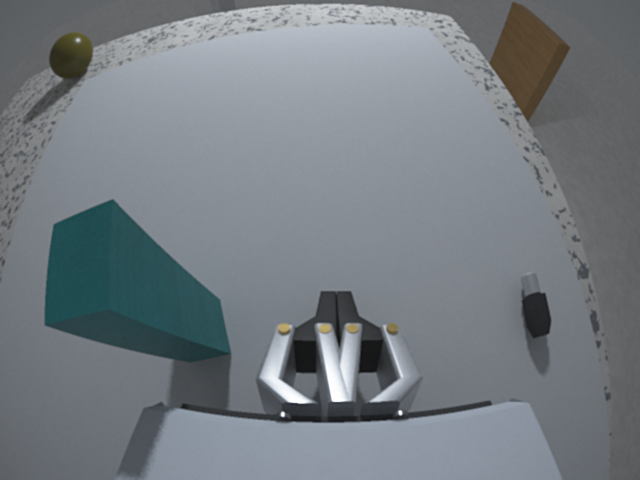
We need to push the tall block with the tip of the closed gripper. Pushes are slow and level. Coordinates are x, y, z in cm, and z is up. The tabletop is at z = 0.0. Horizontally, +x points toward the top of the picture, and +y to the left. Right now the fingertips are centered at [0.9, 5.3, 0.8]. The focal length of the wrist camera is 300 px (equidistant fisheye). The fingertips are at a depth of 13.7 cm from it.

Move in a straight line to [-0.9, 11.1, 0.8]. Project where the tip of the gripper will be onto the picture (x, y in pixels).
[211, 342]

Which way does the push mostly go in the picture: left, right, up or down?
left

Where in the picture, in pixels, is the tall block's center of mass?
[160, 309]

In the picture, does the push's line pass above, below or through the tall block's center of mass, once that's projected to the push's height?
Below it

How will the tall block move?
It slides, and turns clockwise by about 60° (seen from above).
